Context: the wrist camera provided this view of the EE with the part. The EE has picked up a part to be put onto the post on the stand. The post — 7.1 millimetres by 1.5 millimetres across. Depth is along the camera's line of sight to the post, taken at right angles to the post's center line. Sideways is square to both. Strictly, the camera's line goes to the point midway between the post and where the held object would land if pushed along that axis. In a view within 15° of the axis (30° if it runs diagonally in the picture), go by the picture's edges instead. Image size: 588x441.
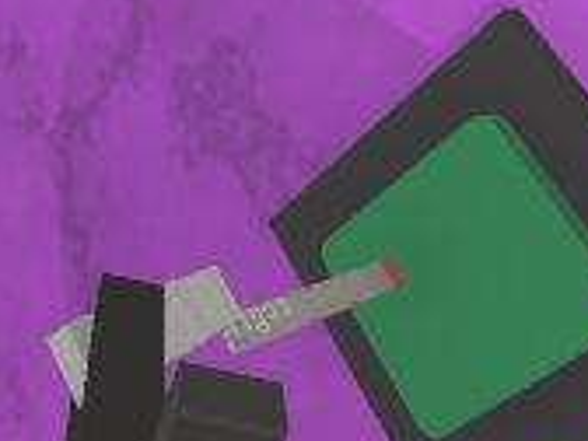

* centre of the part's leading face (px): [219, 296]
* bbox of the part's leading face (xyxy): [195, 264, 244, 330]
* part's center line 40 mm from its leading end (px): [100, 353]
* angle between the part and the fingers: 38°
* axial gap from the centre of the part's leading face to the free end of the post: 1.3 mm
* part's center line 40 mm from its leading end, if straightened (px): [57, 351]
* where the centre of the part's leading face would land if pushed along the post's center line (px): [224, 295]
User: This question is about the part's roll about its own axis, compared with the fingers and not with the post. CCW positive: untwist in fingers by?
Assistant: +29°
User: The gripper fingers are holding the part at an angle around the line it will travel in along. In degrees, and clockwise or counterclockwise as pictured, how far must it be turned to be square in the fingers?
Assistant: 29 degrees, counterclockwise
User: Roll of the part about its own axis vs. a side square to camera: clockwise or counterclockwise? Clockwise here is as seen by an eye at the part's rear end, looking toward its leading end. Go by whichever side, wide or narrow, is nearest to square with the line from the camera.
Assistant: counterclockwise
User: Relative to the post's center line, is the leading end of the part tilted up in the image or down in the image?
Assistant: up
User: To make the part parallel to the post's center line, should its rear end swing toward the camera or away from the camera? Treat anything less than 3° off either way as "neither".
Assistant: away
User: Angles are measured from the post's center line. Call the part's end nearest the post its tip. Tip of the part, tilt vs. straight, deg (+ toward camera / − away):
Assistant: -14°
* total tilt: 15°
